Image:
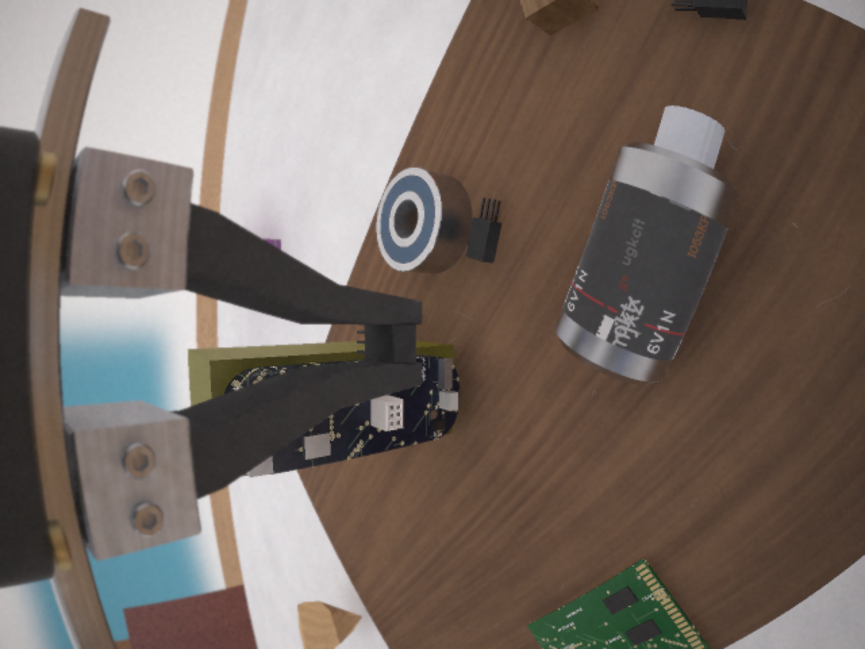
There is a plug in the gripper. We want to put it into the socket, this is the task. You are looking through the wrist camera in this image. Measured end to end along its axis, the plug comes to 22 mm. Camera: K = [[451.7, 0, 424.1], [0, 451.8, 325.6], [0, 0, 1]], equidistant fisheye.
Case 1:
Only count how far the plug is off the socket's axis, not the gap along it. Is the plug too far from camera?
No

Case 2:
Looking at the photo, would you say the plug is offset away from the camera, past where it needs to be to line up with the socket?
No

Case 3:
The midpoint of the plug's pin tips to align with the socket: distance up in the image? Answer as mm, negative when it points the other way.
-18.0

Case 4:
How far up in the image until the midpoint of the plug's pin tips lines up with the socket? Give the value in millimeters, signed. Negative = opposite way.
-18.0

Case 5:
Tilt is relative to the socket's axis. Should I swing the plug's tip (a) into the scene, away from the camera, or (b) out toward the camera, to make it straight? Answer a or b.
b

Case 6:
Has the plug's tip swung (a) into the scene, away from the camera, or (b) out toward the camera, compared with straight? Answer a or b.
a

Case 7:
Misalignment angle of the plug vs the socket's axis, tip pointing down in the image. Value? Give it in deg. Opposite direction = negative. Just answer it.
+1

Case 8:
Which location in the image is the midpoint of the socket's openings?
x=395, y=415

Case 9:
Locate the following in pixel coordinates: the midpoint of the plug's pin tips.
x=362, y=341

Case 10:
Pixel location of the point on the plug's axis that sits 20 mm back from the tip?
x=400, y=343

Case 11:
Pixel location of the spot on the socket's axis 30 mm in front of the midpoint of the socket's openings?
x=464, y=437

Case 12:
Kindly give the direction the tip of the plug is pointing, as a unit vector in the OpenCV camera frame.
[-0.54, 0.01, 0.84]

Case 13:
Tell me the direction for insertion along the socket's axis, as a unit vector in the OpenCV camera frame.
[-0.64, -0.04, 0.77]

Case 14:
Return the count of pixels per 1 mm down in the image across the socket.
3.2

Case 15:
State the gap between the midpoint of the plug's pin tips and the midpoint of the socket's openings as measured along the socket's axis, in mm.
8.4 mm

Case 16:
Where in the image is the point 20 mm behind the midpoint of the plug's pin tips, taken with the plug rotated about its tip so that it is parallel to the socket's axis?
x=409, y=347

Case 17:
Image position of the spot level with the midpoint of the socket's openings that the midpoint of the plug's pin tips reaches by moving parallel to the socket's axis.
x=346, y=339
